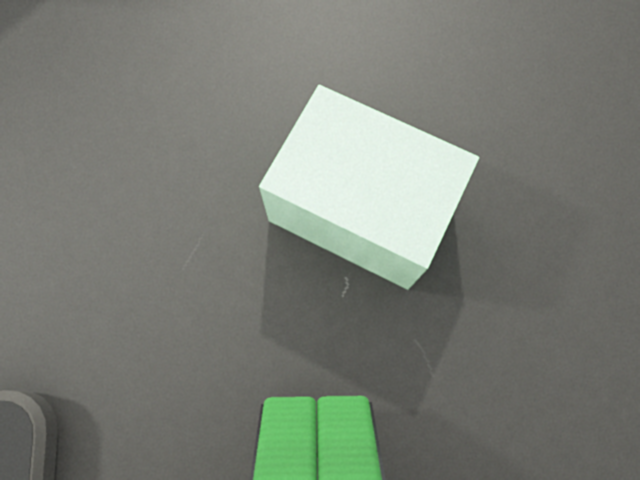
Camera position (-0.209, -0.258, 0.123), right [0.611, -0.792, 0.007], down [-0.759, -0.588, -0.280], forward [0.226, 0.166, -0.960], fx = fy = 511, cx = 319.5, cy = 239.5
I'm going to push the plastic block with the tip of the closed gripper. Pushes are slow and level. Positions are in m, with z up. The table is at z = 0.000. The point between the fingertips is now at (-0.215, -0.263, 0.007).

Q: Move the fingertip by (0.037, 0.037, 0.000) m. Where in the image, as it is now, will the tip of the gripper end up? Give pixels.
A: (287, 197)

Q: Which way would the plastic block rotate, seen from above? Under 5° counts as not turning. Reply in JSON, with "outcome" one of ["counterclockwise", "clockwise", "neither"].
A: {"outcome": "clockwise"}
